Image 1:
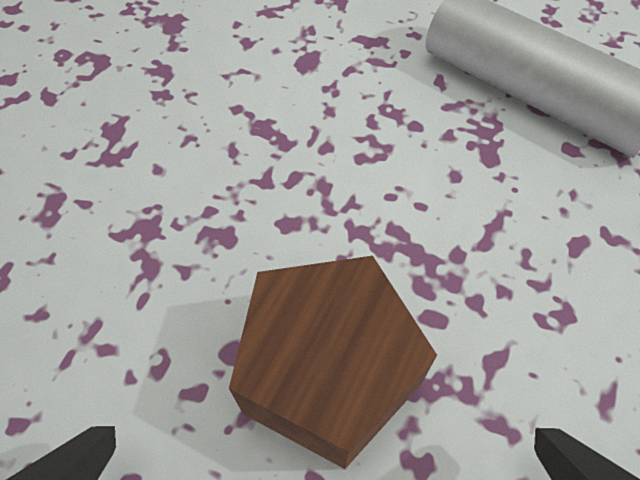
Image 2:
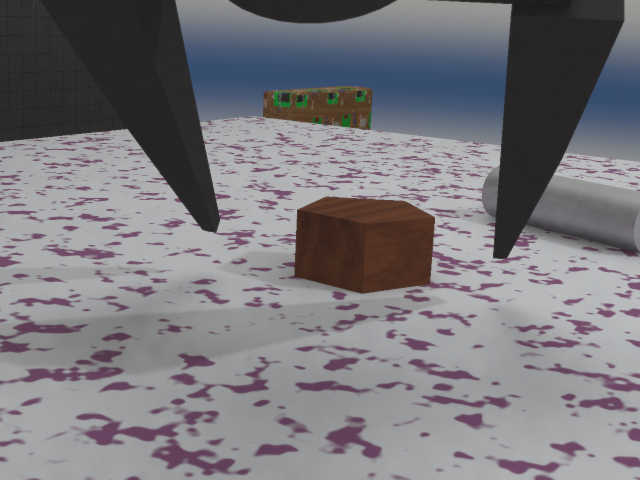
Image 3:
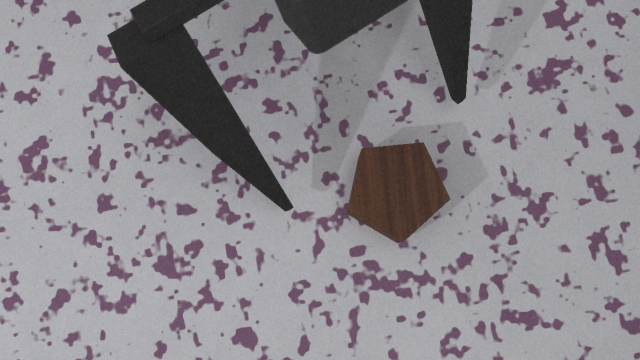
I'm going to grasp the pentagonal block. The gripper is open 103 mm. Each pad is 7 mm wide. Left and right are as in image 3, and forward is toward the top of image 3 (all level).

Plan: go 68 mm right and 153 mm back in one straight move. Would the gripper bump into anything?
Yes.
